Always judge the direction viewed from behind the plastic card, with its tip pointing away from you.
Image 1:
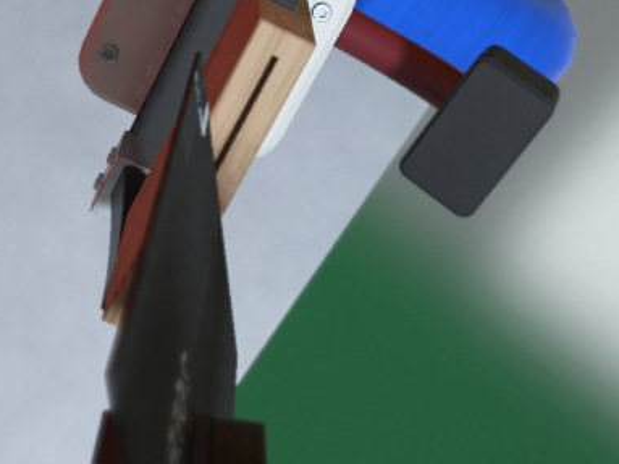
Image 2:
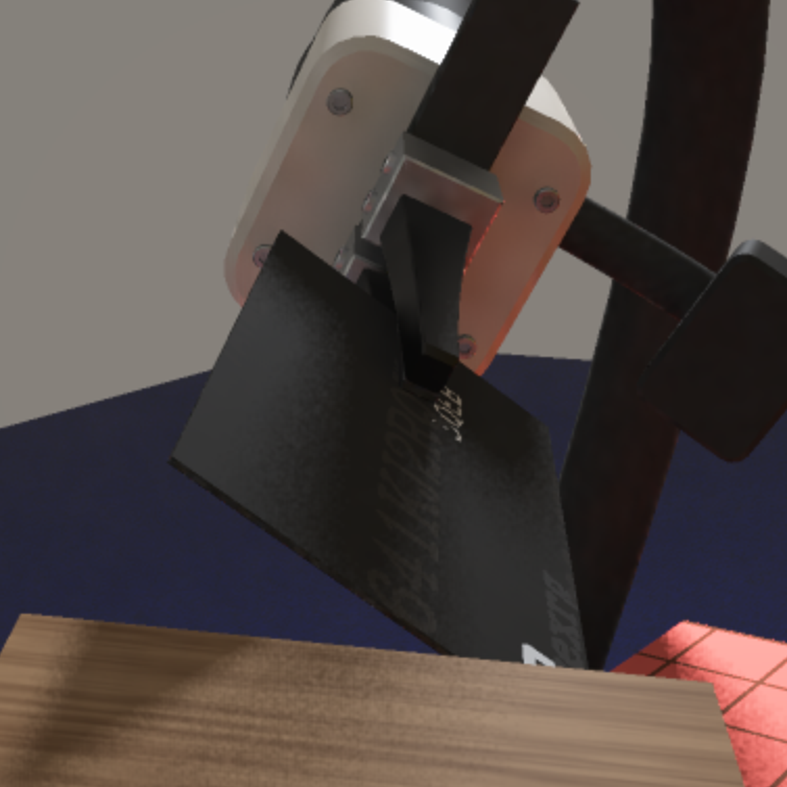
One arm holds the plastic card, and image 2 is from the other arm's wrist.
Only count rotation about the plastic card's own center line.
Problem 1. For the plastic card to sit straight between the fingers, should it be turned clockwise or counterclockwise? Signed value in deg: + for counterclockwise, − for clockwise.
-11
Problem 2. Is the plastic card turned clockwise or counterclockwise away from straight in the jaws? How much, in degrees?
counterclockwise, 11 deg
